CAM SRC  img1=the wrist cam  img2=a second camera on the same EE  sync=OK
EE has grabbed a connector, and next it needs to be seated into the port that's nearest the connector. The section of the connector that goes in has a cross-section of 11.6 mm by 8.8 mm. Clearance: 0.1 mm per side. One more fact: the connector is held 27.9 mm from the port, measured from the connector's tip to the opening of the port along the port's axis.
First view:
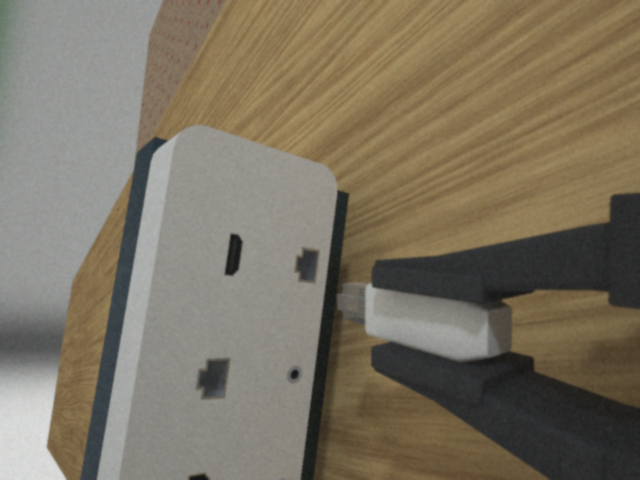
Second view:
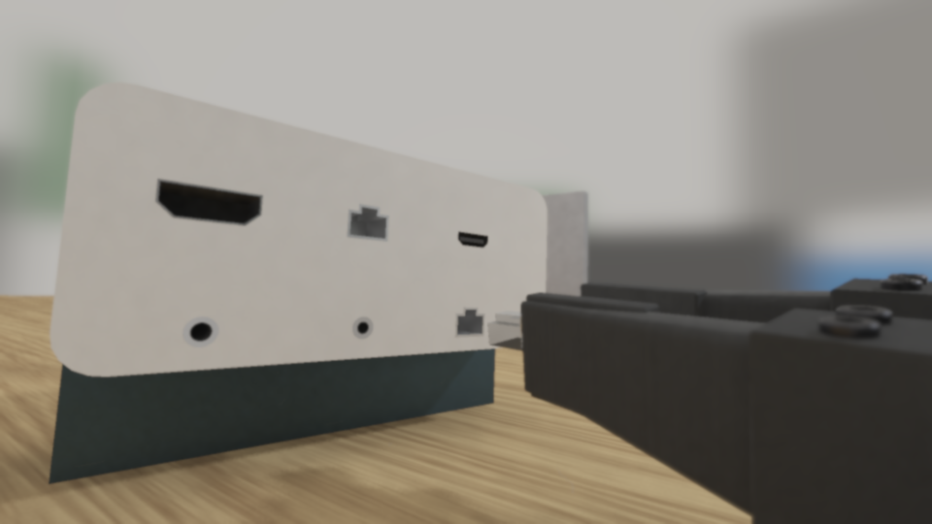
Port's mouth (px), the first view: (309, 265)
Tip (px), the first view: (350, 300)
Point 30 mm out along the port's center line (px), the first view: (359, 271)
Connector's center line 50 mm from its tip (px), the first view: (493, 329)
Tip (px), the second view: (502, 330)
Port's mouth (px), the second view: (470, 325)
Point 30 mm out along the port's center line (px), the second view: (529, 332)
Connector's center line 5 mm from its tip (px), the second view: (513, 331)
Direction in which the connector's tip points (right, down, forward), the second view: [-0.63, 0.04, 0.78]
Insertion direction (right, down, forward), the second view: [-0.63, 0.04, 0.78]
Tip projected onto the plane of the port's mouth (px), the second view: (448, 322)
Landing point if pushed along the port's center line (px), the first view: (303, 290)
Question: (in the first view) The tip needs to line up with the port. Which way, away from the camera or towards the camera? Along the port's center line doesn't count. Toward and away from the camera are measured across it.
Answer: Away
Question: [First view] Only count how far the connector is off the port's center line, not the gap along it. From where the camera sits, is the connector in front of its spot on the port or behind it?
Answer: in front
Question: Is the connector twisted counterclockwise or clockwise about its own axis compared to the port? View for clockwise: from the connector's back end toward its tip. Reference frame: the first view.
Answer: Counterclockwise
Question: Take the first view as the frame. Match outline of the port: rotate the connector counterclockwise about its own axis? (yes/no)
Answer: No
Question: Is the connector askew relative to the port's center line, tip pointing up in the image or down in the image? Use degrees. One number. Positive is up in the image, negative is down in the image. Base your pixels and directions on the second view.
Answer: 0
